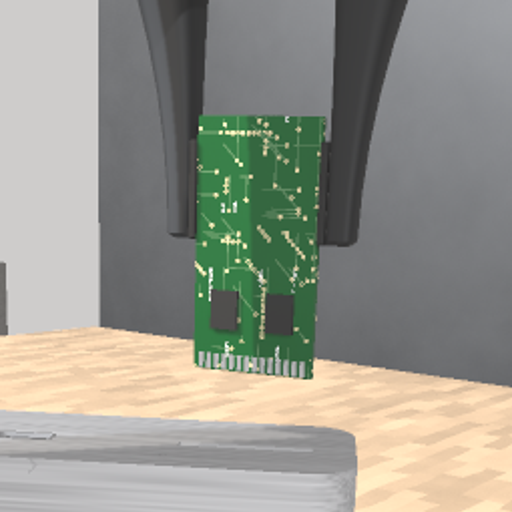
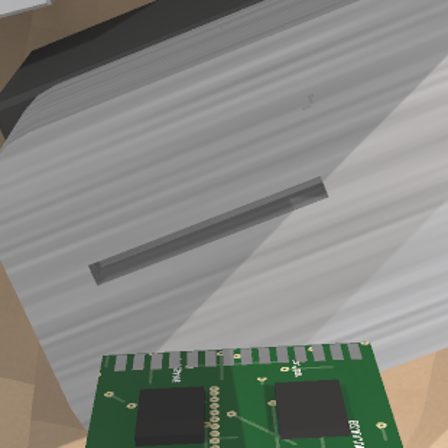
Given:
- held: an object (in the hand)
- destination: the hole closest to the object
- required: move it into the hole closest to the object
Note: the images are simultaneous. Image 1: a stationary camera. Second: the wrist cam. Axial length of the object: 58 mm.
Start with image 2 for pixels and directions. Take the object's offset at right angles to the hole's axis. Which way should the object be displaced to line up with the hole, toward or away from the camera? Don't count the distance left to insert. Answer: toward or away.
toward
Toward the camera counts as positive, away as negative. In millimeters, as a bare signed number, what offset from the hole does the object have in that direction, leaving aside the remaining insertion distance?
-8.6
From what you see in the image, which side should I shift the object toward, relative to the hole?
The left
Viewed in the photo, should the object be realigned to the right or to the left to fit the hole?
Left
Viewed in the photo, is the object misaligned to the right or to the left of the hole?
Right
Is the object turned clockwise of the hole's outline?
Yes.
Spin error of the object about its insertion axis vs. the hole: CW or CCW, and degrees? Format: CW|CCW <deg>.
CW 18.8
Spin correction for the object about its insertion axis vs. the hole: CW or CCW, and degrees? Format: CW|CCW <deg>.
CCW 18.8
